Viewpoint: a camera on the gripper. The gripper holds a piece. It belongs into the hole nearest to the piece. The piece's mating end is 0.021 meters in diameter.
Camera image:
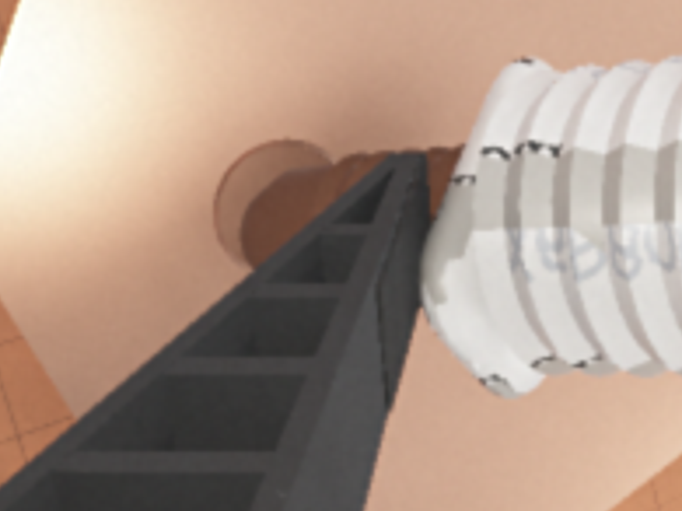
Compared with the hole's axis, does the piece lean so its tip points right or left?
left
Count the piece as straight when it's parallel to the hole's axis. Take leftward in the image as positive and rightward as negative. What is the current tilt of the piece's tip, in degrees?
34°
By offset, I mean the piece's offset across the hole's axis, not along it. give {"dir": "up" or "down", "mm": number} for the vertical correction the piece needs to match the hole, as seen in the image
{"dir": "up", "mm": 3}
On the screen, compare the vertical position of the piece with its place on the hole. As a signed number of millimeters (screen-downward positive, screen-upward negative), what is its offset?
+3 mm
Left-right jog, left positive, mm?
-4 mm
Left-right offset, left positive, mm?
4 mm
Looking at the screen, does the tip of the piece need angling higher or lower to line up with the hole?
Higher
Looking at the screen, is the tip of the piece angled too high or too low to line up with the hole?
Too low
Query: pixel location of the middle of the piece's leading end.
(272, 234)
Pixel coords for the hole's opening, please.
(286, 209)
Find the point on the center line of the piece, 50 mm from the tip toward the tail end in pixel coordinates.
(534, 222)
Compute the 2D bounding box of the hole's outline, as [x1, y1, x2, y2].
[219, 144, 350, 274]
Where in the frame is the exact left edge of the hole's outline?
(219, 213)
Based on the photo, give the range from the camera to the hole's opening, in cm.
21.5 cm
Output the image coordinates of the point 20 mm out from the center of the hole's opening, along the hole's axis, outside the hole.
(316, 222)
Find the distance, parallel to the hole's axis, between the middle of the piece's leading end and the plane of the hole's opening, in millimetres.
Hard to tell when looking along the axis: probably 3 to 26 mm. A look from the side would help.
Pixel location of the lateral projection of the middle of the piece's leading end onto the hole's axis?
(297, 214)
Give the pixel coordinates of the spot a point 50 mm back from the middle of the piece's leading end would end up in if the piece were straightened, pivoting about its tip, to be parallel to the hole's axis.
(360, 280)
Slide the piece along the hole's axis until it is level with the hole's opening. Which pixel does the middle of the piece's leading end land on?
(262, 228)
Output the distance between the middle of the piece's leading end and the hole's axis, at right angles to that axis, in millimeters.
5 mm
